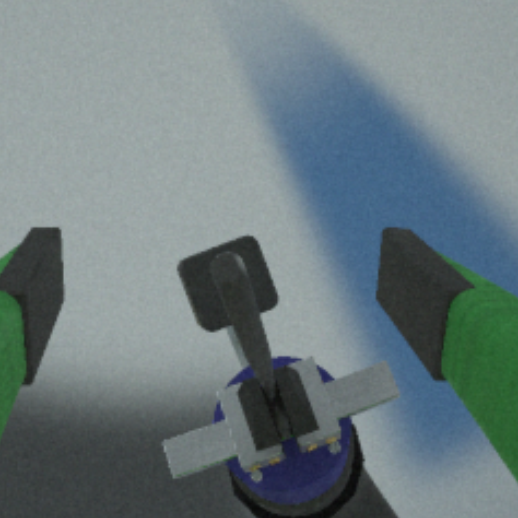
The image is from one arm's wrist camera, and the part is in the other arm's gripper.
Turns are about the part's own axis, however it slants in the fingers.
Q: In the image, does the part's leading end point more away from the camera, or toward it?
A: toward
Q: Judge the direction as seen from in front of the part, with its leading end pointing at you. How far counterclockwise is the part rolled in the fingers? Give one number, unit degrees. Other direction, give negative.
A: 0
